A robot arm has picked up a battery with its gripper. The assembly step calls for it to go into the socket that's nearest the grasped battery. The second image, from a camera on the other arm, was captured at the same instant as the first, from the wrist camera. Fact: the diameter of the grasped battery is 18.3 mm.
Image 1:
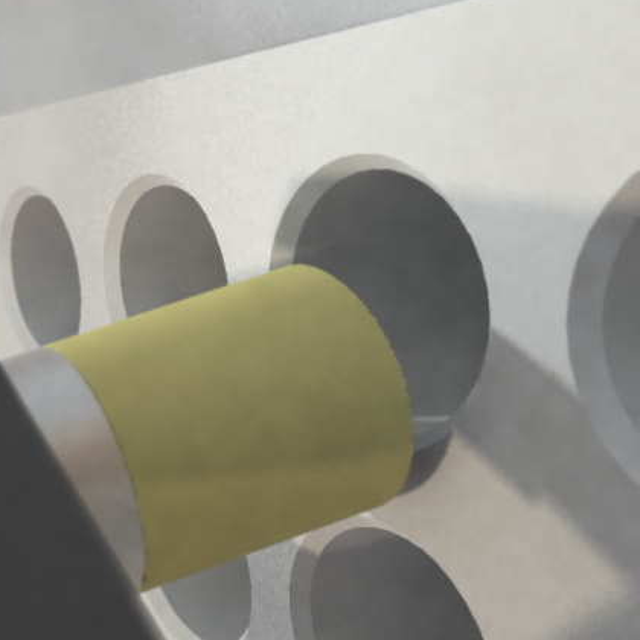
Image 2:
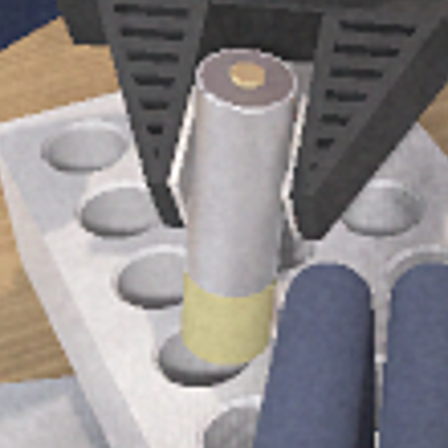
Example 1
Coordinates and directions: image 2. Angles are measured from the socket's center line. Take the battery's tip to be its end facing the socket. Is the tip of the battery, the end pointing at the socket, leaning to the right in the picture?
No
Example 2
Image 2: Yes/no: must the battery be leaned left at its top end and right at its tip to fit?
yes
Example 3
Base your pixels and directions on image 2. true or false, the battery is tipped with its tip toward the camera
false
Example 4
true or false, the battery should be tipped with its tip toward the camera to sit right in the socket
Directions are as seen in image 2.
true
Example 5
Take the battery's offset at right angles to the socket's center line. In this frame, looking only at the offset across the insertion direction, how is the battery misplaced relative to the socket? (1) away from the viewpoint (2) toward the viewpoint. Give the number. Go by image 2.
1
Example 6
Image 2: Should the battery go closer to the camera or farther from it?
Closer
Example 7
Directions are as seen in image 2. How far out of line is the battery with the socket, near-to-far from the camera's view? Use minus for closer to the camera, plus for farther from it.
+0.9 mm
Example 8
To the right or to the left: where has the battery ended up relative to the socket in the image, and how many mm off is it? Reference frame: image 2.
To the right, 5.1 mm
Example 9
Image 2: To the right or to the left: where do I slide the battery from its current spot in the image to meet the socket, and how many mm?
To the left, 5.1 mm
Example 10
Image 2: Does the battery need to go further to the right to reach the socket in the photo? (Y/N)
N
